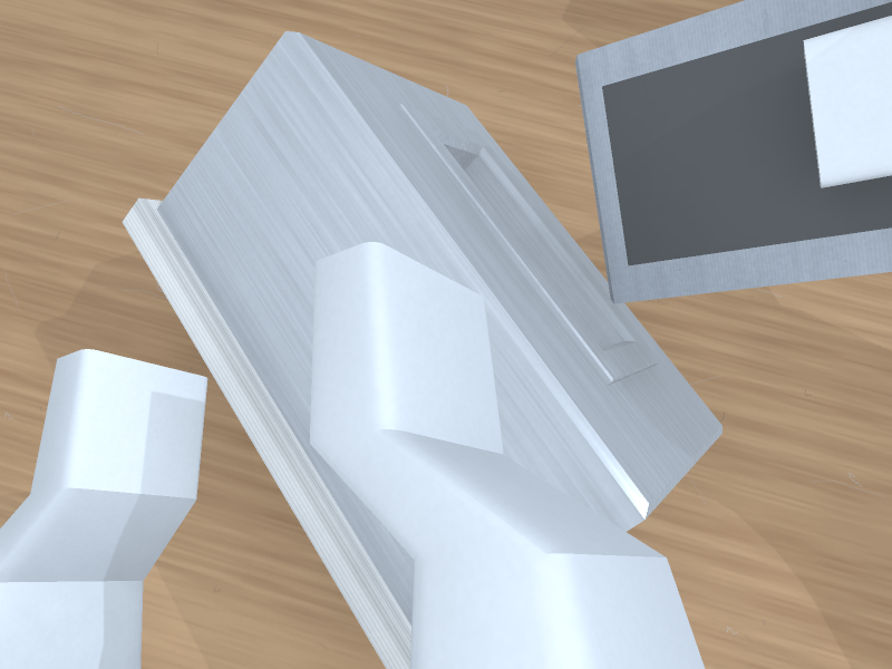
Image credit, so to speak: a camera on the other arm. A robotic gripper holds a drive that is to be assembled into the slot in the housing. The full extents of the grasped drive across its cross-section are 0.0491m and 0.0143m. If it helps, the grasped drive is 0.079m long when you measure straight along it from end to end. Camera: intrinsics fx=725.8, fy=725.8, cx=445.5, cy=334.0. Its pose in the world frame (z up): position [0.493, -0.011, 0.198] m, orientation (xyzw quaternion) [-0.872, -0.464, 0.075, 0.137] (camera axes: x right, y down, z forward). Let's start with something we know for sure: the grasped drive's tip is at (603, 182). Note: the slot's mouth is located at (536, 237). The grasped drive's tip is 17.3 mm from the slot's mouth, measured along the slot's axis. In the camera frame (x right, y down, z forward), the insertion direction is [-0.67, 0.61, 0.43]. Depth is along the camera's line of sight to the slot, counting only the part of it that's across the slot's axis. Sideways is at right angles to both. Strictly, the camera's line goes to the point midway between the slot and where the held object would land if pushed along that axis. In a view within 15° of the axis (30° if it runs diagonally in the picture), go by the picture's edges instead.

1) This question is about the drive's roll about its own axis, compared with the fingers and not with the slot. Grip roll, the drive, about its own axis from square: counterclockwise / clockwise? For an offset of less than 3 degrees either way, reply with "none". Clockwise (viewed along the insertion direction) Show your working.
Across its tip, its midline runs from (586, 66) to (620, 294)
Square in the fingers, that would run from (588, 66) to (619, 295)
So it's rolled about 2° counterclockwise
So: none

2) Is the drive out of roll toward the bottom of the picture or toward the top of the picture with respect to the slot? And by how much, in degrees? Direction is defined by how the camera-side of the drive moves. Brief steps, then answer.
Across its tip, its midline runs from (586, 66) to (620, 294)
Matched to the slot, that would run from (590, 68) to (617, 295)
So it's rolled about 5° toward the bottom of the picture
So: down, 5 degrees

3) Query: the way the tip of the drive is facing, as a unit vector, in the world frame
[-0.54, -0.64, -0.55]

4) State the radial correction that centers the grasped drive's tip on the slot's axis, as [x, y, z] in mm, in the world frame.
[-0.1, -2.3, 3.1]

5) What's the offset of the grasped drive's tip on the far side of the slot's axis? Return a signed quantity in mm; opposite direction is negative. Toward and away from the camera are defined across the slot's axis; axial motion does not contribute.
3.7

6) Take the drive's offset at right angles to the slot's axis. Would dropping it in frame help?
No

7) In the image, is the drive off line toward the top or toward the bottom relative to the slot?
Toward the bottom

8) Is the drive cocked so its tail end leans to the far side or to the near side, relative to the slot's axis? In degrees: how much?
near side, 14 degrees

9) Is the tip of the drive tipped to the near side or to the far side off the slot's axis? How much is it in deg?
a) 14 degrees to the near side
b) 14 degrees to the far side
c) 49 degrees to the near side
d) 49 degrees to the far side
b
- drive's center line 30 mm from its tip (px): (759, 149)
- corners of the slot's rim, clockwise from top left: (439, 135), (483, 150), (630, 336), (601, 343)
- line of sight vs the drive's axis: 70 degrees
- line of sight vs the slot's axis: 75 degrees
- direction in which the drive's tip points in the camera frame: [-0.83, 0.09, 0.55]
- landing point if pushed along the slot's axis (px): (543, 238)
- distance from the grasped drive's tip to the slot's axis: 3.9 mm
